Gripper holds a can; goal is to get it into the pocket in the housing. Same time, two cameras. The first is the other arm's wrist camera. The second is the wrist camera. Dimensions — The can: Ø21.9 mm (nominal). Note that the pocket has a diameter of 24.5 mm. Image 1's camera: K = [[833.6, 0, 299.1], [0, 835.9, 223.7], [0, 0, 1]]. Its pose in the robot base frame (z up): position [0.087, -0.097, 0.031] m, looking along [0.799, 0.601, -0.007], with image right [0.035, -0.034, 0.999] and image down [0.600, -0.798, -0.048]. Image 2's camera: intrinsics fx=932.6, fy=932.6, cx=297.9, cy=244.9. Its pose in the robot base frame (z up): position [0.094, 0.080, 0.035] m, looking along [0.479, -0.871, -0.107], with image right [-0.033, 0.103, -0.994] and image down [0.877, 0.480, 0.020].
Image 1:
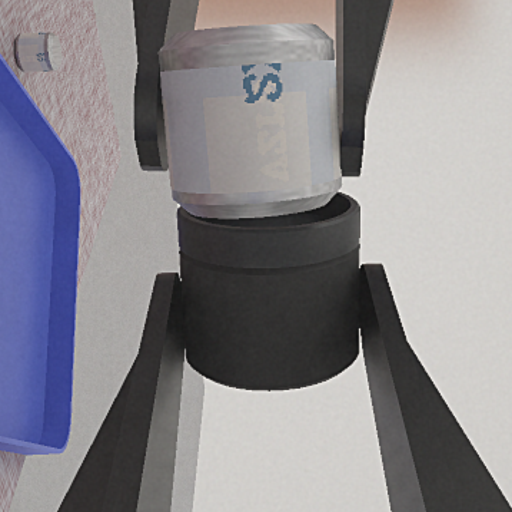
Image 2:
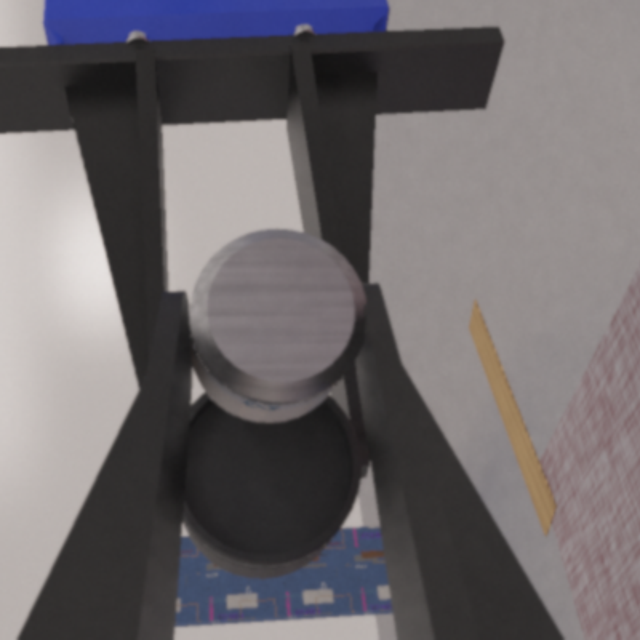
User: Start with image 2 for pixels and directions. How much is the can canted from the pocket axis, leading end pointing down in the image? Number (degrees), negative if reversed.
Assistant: -5

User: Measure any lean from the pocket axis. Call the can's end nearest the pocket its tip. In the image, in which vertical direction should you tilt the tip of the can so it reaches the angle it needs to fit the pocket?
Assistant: Down

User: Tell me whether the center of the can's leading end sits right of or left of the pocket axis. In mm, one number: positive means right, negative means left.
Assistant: 0

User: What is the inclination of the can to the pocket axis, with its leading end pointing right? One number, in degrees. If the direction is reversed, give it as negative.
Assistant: -3

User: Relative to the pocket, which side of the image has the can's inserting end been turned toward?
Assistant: Left

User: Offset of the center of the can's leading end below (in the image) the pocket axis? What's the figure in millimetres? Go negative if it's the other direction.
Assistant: -16
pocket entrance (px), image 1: [268, 204]
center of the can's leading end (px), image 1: [258, 205]
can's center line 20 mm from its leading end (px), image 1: [246, 47]
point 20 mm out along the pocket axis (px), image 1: [264, 68]
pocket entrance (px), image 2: [265, 463]
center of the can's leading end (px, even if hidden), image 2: [266, 347]
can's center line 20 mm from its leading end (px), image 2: [279, 312]
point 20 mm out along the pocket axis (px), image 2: [270, 430]
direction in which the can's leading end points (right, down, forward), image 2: [-0.11, 0.32, 0.94]
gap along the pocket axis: 4 mm
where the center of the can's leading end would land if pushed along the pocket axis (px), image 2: [265, 356]
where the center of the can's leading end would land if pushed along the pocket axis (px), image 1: [259, 234]

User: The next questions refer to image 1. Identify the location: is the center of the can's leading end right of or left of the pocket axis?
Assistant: left
